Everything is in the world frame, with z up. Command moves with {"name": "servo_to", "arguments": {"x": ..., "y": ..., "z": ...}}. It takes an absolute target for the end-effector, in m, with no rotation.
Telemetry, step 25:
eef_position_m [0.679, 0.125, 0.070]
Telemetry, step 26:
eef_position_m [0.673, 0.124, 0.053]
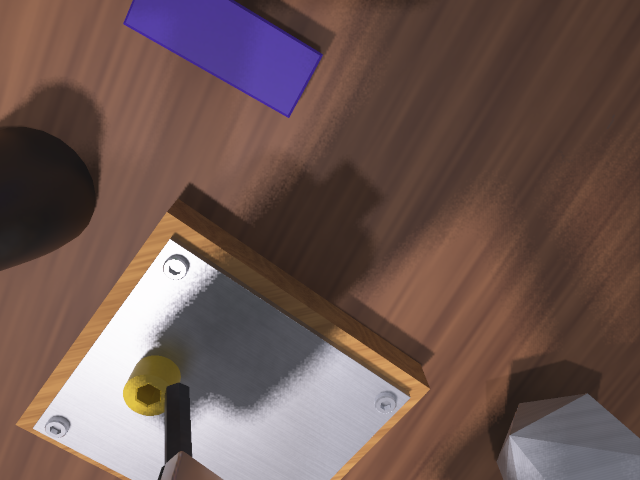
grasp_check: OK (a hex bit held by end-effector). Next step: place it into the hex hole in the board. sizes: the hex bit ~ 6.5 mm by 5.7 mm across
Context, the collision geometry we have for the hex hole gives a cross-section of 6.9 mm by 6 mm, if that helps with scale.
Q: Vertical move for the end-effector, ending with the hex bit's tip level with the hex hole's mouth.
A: {"name": "servo_to", "arguments": {"x": 0.673, "y": 0.124, "z": 0.050}}
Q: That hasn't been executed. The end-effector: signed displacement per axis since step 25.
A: [-0.006, -0.001, -0.017]
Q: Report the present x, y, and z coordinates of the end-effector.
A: [0.673, 0.124, 0.053]
